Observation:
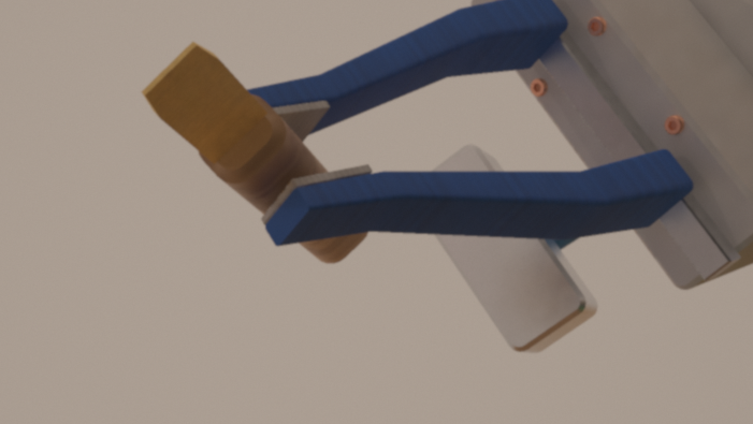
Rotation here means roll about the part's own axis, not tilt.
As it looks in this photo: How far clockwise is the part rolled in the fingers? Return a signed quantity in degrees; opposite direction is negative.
-10

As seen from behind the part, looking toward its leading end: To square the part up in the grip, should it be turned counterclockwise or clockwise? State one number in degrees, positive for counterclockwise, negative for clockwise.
10

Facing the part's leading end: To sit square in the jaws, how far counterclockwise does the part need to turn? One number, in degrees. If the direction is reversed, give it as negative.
-10

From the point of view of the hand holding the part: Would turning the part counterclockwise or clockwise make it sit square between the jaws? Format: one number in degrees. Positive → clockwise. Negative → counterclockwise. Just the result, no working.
-10

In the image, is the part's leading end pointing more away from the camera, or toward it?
Toward
